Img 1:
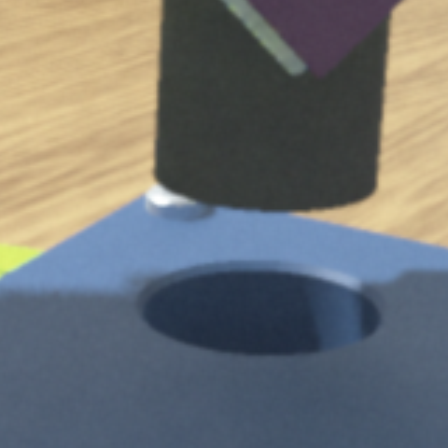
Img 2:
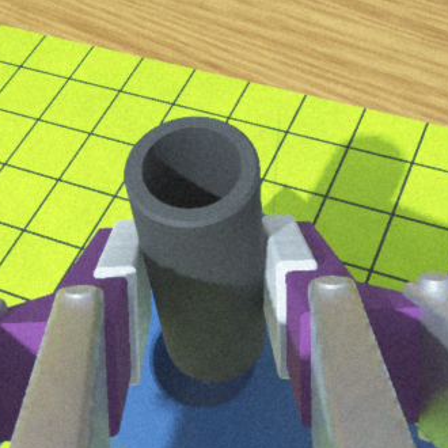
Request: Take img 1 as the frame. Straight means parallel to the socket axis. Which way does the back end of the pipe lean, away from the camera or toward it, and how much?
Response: Away from the camera, 3.7 degrees.
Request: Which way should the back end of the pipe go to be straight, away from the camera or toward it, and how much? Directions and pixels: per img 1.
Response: Toward the camera, 3.7 degrees.
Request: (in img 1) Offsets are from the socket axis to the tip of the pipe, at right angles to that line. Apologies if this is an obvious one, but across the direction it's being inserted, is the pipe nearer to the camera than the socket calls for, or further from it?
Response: nearer
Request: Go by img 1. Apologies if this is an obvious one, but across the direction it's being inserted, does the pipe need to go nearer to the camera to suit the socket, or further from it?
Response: further
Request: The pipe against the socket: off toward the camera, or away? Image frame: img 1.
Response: toward the camera
